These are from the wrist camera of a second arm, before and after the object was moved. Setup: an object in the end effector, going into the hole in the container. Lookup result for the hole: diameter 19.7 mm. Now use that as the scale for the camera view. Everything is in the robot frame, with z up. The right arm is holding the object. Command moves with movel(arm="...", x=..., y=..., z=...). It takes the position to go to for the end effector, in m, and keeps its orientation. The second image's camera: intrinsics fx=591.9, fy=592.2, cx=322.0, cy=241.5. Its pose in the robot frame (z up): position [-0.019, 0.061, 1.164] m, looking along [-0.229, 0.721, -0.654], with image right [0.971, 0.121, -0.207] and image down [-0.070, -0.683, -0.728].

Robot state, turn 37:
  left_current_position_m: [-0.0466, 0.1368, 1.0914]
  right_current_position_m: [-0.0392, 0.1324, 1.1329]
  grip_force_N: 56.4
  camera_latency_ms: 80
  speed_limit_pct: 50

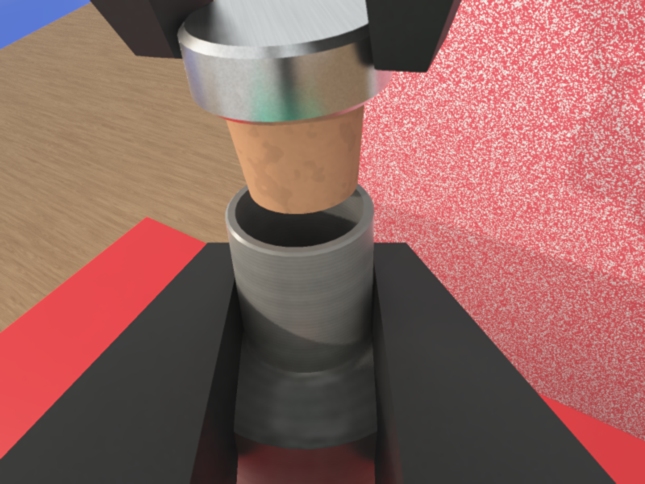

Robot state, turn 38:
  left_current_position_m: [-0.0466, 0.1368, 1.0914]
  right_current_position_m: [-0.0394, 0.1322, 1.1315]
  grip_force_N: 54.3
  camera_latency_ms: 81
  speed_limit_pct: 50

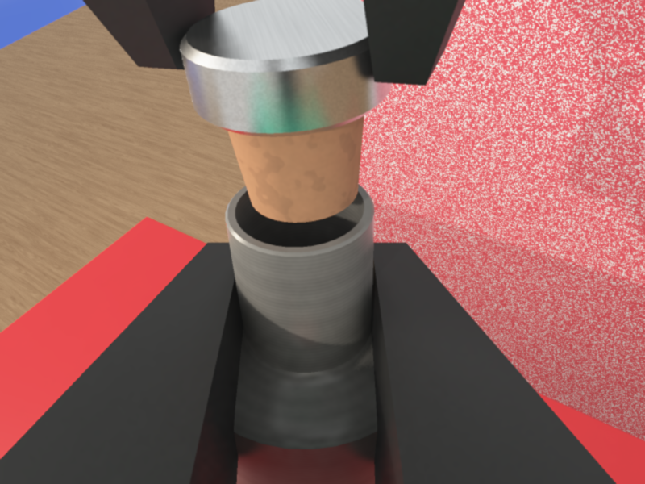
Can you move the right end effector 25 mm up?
movel(arm="right", x=-0.0394, y=0.1322, z=1.1565)
